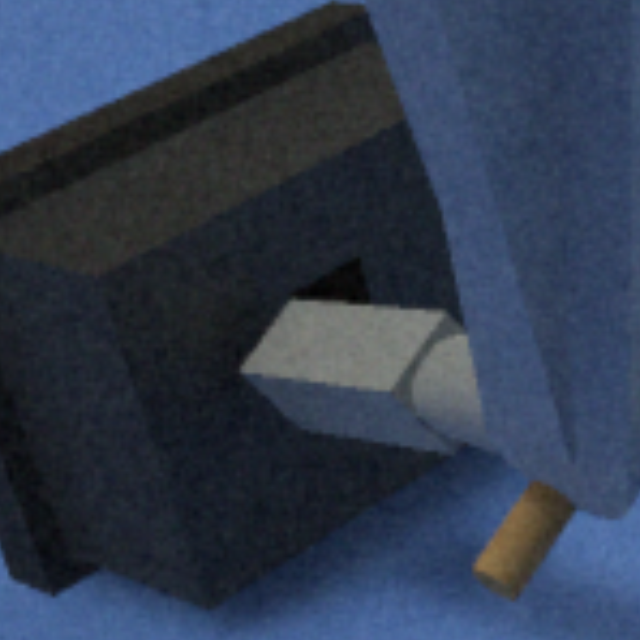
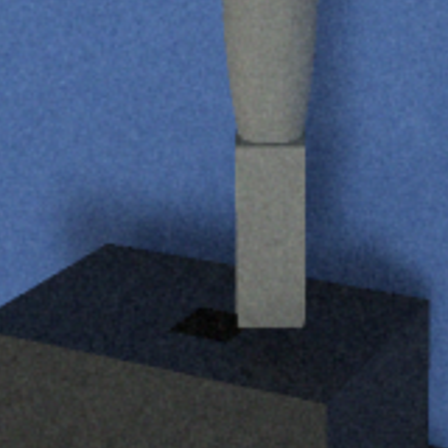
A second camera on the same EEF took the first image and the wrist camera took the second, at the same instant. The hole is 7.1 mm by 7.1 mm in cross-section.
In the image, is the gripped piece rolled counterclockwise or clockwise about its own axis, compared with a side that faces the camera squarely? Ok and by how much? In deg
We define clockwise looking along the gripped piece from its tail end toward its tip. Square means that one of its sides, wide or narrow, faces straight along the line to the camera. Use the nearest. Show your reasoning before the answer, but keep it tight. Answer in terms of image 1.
Across its tip, its midline runs from (267, 400) to (319, 328)
Square to the camera, that would run from (288, 410) to (299, 318)
So it's rolled about 33° clockwise
So: clockwise, 33 deg
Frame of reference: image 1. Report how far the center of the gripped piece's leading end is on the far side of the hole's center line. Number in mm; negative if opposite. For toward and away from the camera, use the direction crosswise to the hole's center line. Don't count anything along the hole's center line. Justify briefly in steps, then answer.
Image 1: tip at (293, 364), hole at (336, 317)
Image 2: tip at (271, 309), hole at (213, 324)
Let g be the gap along the axis, d the offset away from image 1's camera, and s the offset downward in image 1
s ≈ 4.1 mm
In image 1 it looks -2.2 mm out along the axis: 0.65 g + 0.76 d - 0.01 s = -2.2
In image 2 it looks 1.3 mm out along the axis: 0.92 g + 0.36 d + 0.16 s = 1.3
Solving: g = 2.7 mm, d = -5.2 mm
So: -5.2
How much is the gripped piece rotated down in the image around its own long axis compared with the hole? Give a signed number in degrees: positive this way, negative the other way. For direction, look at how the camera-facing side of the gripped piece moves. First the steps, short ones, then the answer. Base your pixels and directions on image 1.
Across its tip, its midline runs from (267, 400) to (319, 328)
Matched to the hole, that would run from (256, 383) to (330, 345)
So it's rolled about 26° down in the image
So: 26
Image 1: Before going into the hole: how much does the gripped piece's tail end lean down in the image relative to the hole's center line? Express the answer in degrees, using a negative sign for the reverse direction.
-4
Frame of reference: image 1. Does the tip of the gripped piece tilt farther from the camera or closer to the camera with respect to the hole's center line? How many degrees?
farther, 9 deg
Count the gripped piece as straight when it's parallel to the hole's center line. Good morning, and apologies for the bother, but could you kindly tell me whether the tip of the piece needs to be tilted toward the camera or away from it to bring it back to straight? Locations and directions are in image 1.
Toward
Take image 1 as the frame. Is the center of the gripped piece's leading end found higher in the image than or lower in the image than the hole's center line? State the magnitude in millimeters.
lower, 4.1 mm
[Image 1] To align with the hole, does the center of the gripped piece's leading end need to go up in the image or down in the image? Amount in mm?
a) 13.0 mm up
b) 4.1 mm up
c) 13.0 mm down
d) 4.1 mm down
b
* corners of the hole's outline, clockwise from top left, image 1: (288, 294), (358, 255), (381, 339), (313, 379)
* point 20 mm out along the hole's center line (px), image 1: (517, 361)
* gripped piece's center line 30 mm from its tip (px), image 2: (270, 41)
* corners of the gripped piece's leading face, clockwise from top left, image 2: (239, 291), (303, 291), (304, 328), (237, 328)
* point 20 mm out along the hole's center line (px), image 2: (210, 142)
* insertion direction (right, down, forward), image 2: [0.01, 0.97, 0.23]
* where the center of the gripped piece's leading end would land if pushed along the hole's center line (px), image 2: (271, 334)
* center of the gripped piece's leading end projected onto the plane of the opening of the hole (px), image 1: (270, 358)
